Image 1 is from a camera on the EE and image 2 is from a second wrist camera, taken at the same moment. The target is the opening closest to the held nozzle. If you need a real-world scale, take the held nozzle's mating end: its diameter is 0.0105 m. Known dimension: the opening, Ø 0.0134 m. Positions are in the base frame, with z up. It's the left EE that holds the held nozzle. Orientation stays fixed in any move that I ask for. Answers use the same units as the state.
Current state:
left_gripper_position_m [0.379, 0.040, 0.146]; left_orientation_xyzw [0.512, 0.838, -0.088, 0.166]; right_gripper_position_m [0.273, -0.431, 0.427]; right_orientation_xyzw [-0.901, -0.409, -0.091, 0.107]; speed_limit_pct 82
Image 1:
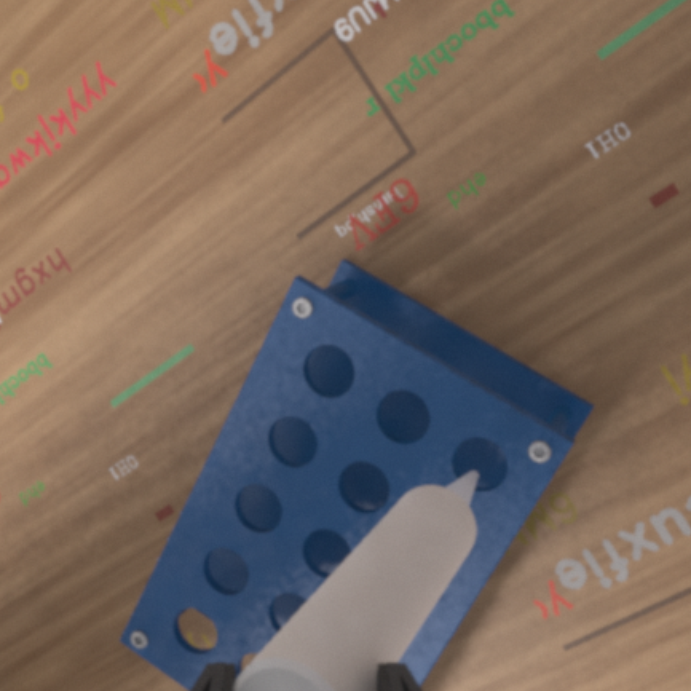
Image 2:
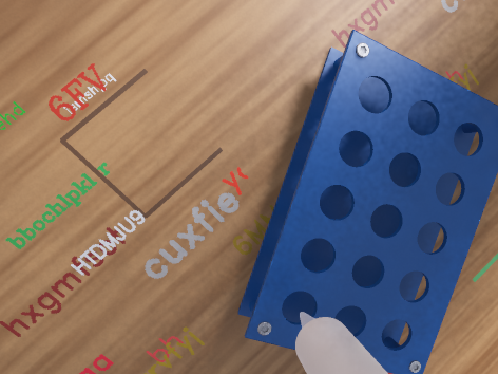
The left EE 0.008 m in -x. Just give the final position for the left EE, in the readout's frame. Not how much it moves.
[0.371, 0.040, 0.146]
